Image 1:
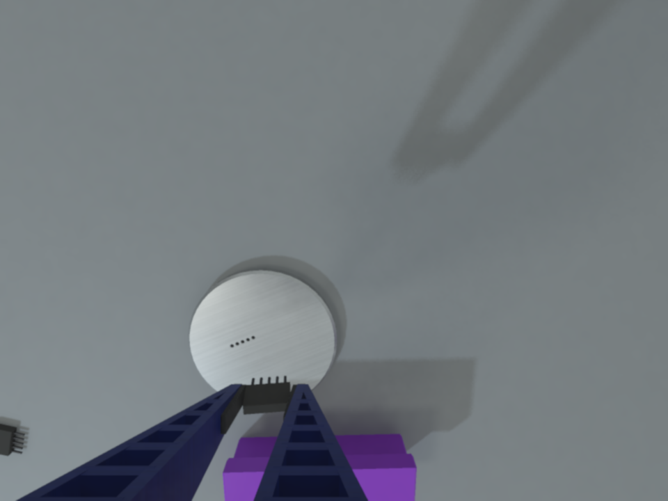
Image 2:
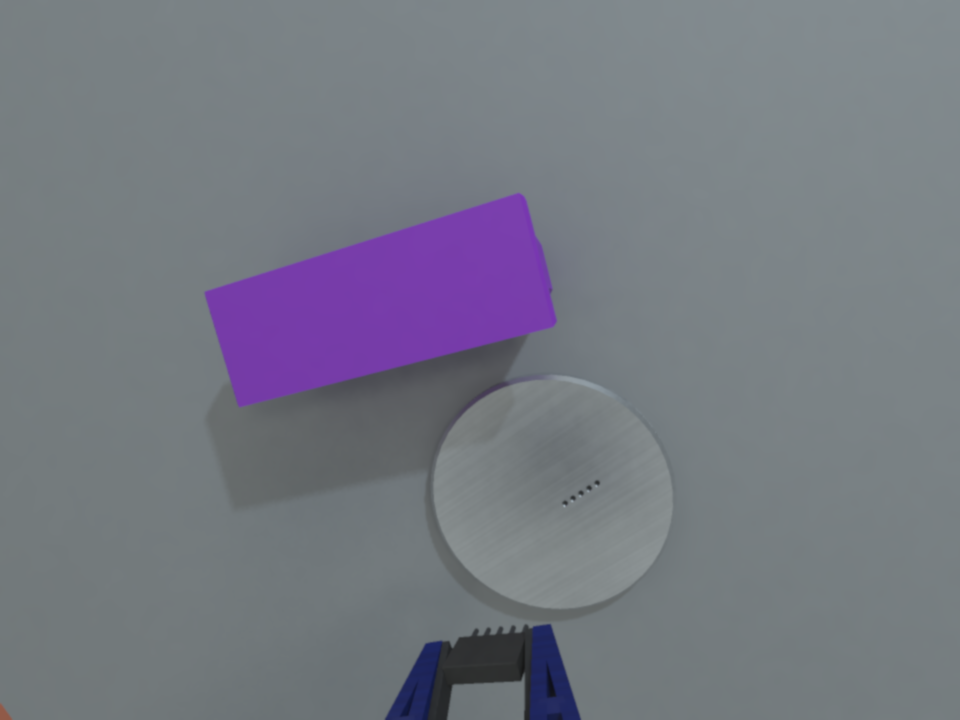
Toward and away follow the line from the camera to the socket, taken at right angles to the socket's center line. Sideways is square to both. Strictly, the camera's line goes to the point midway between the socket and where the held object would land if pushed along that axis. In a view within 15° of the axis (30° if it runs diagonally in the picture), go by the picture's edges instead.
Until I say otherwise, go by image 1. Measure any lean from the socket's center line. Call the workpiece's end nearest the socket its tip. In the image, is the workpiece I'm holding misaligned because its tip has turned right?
No

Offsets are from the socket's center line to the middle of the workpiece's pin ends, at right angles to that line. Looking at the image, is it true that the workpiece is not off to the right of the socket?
No

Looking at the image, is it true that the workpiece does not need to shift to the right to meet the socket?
Yes

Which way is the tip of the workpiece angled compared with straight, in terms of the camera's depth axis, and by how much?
Toward the camera, 2.9°

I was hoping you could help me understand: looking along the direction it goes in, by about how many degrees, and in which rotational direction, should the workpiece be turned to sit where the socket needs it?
21.8° counterclockwise

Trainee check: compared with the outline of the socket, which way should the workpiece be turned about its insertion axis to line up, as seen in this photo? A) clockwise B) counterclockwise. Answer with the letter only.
B

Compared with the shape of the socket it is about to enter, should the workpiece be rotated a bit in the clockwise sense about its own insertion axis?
No

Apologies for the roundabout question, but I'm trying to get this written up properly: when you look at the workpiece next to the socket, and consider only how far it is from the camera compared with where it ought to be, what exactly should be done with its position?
Move it farther from the camera

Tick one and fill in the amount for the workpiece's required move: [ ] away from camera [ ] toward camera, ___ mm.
Away from camera, 19 mm

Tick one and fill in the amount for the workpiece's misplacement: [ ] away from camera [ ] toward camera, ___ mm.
Toward camera, 19 mm
